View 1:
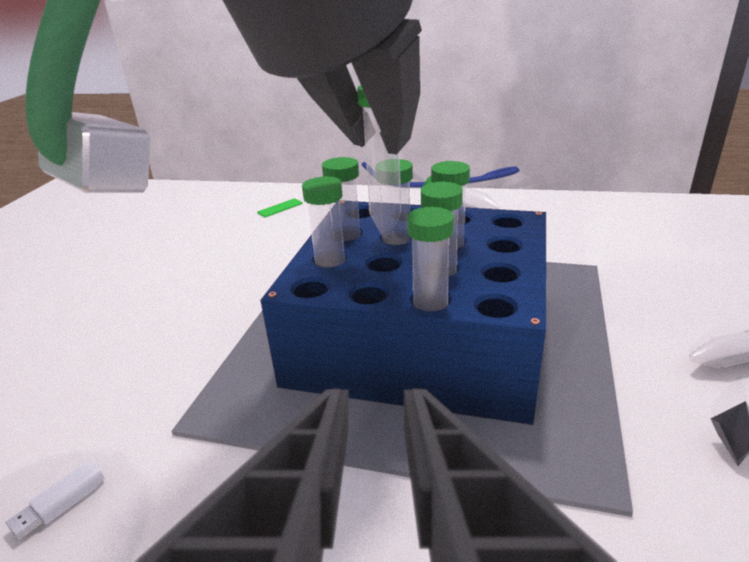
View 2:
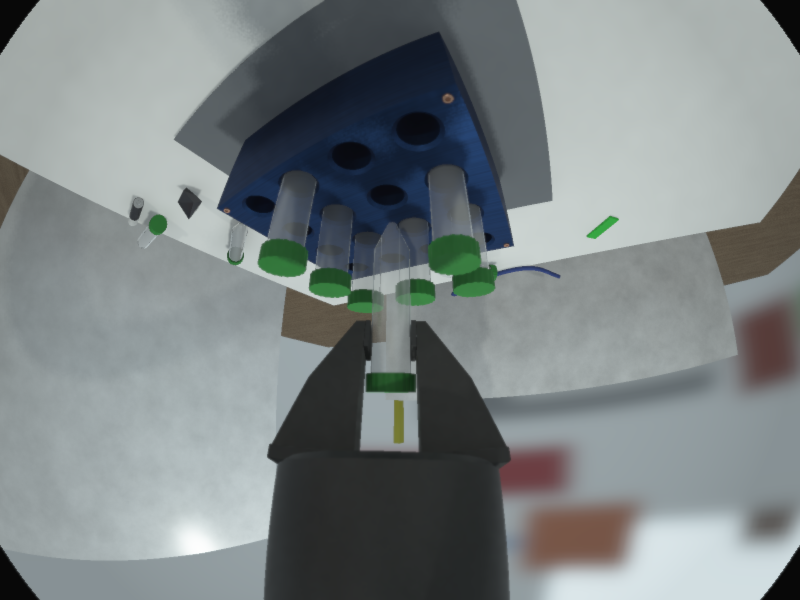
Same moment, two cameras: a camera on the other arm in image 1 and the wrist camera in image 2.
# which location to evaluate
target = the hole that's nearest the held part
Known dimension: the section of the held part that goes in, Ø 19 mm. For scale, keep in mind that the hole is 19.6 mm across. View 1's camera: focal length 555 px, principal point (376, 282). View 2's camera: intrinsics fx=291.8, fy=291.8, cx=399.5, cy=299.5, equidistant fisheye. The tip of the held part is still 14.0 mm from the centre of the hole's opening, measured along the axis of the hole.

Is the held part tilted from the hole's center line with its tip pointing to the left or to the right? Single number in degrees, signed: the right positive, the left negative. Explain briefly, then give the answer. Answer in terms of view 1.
Tip at (386, 237)
50 mm back along its center line: (382, 159)
If it were straight, that would be at (382, 159)
The difference has a component of 0.0 px to the left
At about 1.74 px/mm, that's 0.0 / 1.74 = 0.0 mm
Its tail end leans asin(0.0 / 50) = 0° that way
Answer: 0

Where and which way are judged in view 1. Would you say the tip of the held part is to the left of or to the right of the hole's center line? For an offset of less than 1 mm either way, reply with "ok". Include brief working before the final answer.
Tip at (386, 237), hole at (383, 262)
Gap along the axis ≈ 14.0 mm
Pushed straight in, it lands at (387, 256)
Its miss has a component of 4.0 px to the right
Scale that way ≈ 1.59 px/mm
Offset = 4.0 / 1.59 = 2.5 mm
Answer: Right

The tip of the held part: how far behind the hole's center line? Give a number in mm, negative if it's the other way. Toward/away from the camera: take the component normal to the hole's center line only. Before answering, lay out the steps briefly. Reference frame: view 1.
View 1: tip at (386, 237), hole at (383, 262)
View 2: tip at (392, 224), hole at (387, 197)
Let g be the gap along the axis, d the offset away from view 1's camera, and s the offset to the right in view 1
s ≈ 2.5 mm
In view 1 it looks 15.6 mm out along the axis: 0.87 g + 0.49 d = 15.6
In view 2 it looks 3.2 mm across the axis (right is positive): 0.72 d - 0.7 s = 3.2
Solving: g = 14.1 mm, d = 6.9 mm
Answer: +6.9
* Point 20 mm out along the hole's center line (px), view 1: (382, 233)
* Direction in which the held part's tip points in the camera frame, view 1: [0.05, 0.85, 0.52]
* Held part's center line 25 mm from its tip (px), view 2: (391, 264)
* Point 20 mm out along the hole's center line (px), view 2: (386, 226)
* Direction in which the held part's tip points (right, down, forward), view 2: [0.00, -0.95, 0.32]
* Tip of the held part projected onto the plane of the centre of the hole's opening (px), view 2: (392, 205)
